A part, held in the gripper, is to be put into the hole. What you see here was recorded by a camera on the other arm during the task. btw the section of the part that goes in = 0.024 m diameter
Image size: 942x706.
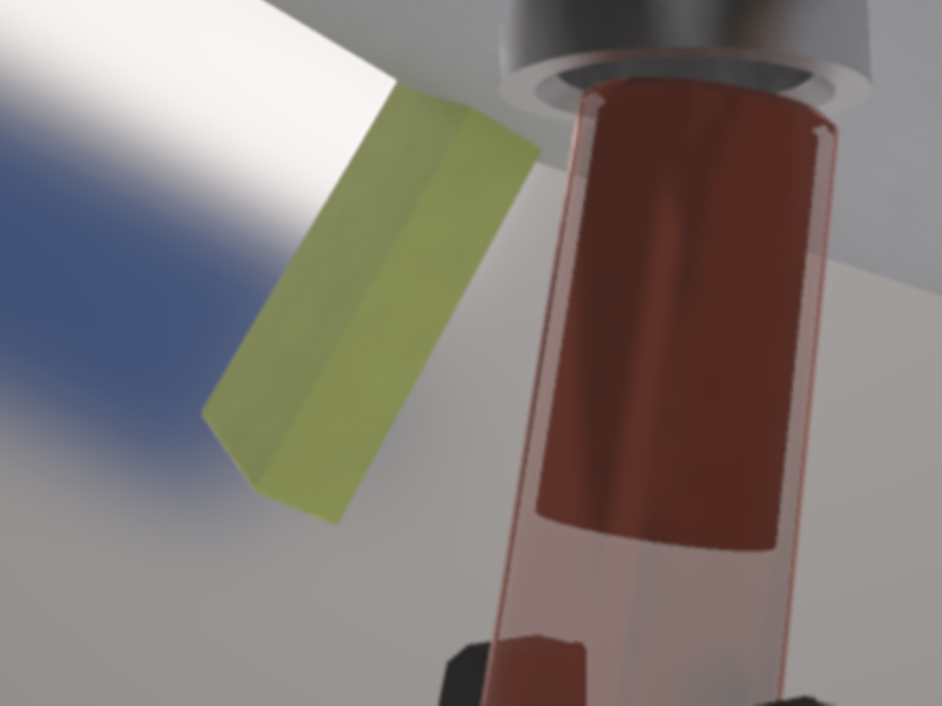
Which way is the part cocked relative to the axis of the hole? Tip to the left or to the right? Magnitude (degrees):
8° right
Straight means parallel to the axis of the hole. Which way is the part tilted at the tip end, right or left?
Right
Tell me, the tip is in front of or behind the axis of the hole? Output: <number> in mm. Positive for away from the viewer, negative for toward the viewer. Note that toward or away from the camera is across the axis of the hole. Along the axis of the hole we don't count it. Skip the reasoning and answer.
-4.3
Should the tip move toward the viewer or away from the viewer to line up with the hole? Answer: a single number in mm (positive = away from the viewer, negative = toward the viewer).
4.3
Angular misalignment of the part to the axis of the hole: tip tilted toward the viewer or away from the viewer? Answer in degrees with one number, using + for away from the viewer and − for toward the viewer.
-1
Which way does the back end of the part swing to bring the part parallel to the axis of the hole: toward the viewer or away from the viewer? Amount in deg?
1° toward
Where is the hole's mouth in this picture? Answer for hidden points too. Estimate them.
(685, 94)
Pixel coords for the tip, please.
(710, 106)
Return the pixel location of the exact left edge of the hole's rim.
(556, 94)
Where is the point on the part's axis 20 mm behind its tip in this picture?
(681, 330)
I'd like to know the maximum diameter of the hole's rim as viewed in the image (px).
259
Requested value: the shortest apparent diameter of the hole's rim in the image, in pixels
59
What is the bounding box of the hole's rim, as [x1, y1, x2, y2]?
[555, 62, 814, 121]
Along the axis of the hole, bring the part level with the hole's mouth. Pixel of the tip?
(710, 83)
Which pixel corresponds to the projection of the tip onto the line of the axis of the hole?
(685, 116)
